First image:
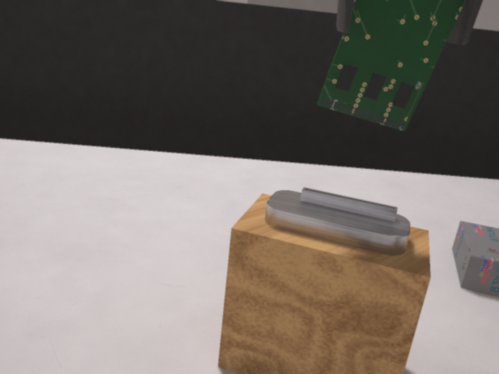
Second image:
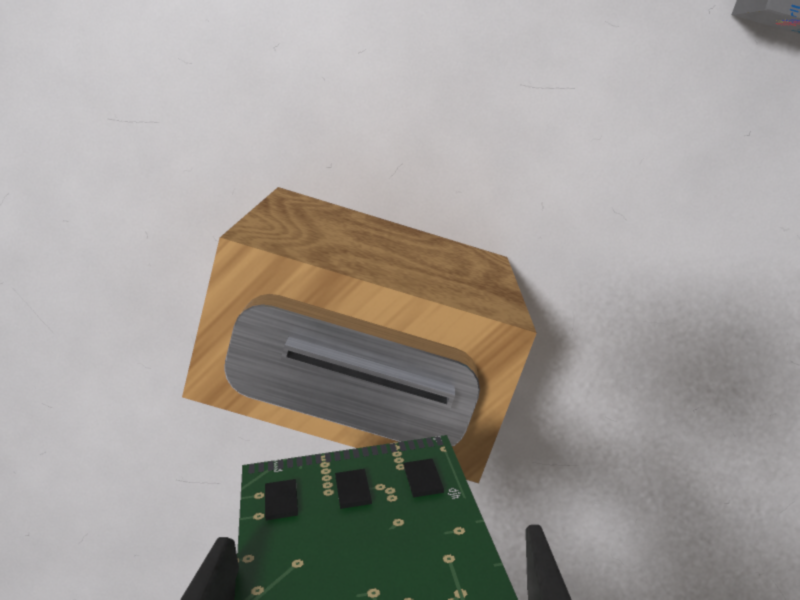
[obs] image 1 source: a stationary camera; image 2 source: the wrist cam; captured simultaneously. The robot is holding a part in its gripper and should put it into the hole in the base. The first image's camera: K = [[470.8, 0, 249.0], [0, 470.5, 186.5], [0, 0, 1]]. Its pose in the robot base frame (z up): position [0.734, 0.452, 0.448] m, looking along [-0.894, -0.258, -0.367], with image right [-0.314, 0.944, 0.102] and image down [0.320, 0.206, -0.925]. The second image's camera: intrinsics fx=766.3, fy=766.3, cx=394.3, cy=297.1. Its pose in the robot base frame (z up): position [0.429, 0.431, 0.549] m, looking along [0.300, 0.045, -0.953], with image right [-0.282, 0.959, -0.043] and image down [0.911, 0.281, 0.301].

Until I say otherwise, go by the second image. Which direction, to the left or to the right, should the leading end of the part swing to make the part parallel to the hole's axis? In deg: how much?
11.6° right
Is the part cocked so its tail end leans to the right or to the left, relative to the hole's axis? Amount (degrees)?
11.6° right
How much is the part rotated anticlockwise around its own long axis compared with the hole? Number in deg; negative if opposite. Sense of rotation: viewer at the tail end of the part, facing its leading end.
+21.2
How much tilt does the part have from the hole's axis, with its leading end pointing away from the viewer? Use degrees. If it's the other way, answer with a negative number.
-0.1
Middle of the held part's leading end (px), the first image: (361, 117)
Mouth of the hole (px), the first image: (348, 198)
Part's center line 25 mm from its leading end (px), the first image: (383, 65)
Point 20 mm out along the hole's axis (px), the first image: (356, 160)
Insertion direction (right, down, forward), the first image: [-0.10, 0.92, 0.37]
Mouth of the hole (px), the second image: (368, 377)
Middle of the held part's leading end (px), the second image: (346, 452)
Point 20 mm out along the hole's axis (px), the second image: (361, 410)
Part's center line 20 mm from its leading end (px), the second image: (356, 507)
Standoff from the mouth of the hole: 41 mm
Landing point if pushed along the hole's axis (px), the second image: (362, 376)
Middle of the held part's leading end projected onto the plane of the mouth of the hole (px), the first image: (345, 197)
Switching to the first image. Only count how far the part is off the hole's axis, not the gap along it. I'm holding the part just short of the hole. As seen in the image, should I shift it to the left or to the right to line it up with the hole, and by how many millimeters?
To the right, 2 mm
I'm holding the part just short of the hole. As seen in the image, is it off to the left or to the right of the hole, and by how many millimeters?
To the left, 2 mm
